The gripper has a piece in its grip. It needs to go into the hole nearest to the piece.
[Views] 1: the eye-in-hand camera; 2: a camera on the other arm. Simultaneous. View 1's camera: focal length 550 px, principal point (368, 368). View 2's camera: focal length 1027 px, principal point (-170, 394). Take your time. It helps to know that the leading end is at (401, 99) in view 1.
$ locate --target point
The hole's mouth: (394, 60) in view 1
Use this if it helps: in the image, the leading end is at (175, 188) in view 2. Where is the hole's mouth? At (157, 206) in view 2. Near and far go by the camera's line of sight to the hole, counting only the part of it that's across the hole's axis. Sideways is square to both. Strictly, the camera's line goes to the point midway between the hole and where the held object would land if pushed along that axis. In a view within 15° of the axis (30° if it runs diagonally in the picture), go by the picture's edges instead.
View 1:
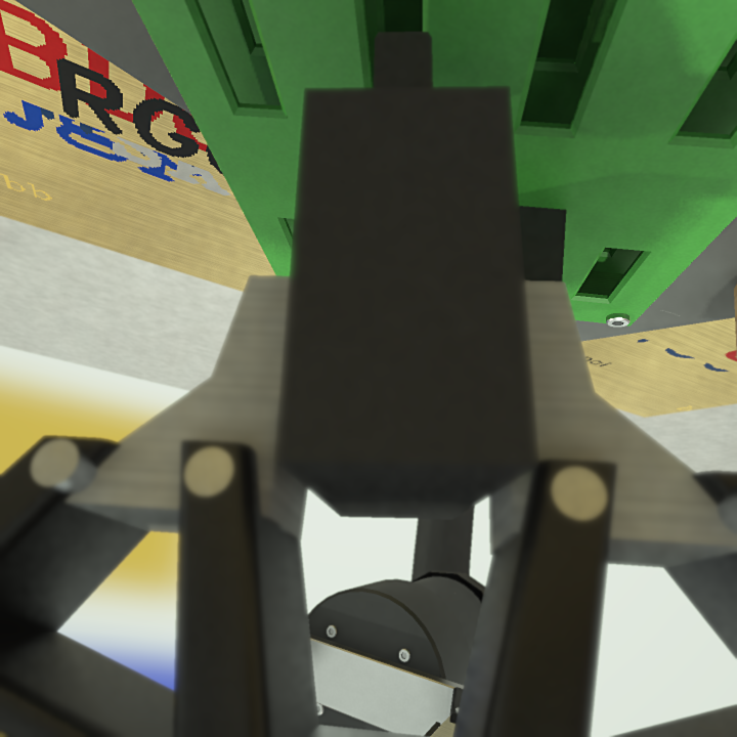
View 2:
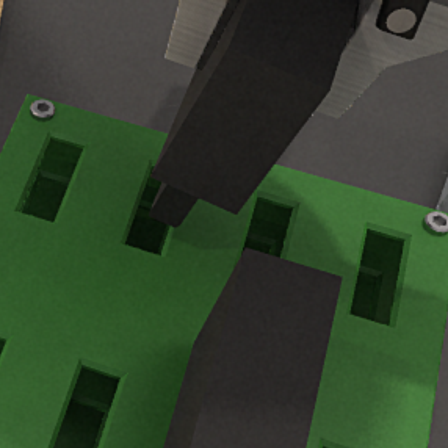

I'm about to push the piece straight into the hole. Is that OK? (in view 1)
No. Swing the piece's rear end 7° left and 3° farther from the camera, pivoting on its leading end. Roll it 3° counterclockwise, as seen from its rear end. Move the piece 2 mm left. Then push it straight in.

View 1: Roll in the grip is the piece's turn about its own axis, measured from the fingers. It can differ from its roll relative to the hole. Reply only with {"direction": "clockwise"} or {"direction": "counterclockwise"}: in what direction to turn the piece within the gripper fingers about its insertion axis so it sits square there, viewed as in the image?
{"direction": "counterclockwise"}

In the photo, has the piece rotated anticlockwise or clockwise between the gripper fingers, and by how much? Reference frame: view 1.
It has rotated 3° clockwise between the fingers.
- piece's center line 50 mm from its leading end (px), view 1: (399, 418)
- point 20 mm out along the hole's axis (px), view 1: (374, 167)
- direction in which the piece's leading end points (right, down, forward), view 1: [0.02, -0.94, 0.33]
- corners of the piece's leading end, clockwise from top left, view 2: (175, 150), (200, 162), (175, 227), (148, 215)
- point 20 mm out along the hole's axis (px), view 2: (181, 147)
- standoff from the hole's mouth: 7 mm
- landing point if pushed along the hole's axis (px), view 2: (166, 209)
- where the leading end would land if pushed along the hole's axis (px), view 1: (407, 61)
